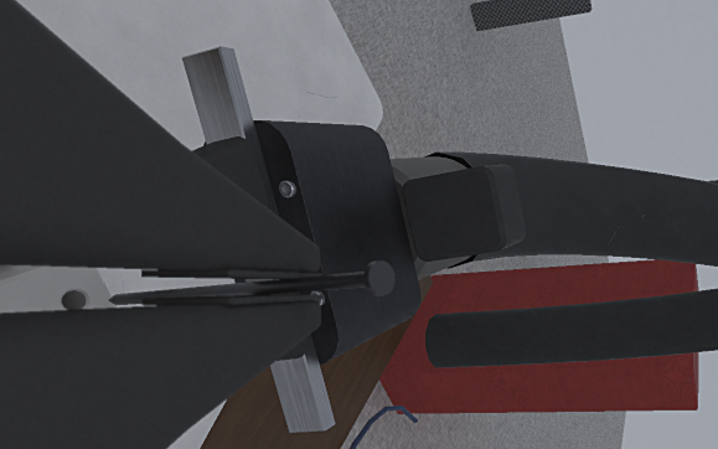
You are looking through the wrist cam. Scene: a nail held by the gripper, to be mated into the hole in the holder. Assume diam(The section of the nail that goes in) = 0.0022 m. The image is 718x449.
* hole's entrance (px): (75, 300)
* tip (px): (109, 300)
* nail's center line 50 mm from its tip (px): (276, 286)
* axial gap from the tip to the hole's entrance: 0 mm
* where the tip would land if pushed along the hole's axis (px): (108, 300)
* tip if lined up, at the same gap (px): (75, 300)
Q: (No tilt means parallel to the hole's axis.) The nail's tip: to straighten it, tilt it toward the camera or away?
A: Away, by 2°.
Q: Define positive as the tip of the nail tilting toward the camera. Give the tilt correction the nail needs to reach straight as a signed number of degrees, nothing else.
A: -2
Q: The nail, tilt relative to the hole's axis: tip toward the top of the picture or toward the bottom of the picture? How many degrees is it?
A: down, 2 degrees
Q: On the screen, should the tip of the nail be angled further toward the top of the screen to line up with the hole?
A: Yes
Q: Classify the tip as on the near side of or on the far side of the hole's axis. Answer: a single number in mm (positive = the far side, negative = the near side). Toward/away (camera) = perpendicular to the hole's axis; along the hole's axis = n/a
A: 5
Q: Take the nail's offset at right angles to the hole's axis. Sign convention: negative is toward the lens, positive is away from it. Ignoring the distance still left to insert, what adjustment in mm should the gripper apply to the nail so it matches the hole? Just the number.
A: -5
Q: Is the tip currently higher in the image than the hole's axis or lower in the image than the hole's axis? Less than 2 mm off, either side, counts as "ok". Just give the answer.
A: ok
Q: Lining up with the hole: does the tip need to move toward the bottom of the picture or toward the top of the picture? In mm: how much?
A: 0 mm
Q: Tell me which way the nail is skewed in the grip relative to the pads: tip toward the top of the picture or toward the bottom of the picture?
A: down
